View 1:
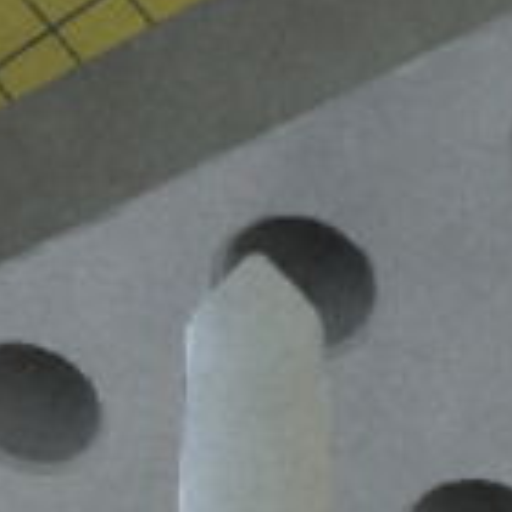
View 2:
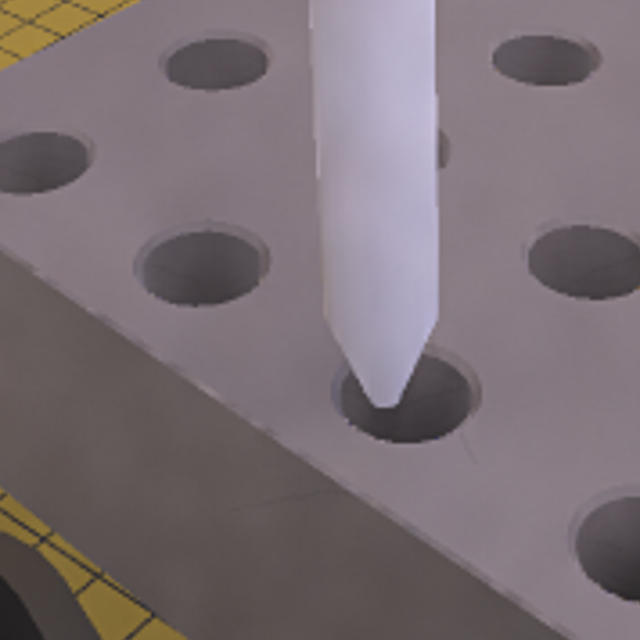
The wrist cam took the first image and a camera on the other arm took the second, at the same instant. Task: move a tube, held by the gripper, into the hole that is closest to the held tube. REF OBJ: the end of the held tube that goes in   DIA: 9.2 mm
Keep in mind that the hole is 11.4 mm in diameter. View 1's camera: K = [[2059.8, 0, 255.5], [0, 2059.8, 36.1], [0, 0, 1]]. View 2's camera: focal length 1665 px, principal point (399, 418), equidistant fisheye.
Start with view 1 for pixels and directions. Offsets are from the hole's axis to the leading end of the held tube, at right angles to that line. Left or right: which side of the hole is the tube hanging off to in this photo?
left
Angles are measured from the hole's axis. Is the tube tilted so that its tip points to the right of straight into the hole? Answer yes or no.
no
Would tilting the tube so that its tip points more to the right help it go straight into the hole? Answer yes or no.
yes
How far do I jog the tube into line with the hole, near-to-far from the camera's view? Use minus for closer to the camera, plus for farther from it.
+1.6 mm
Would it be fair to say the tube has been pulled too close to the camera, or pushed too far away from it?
pulled
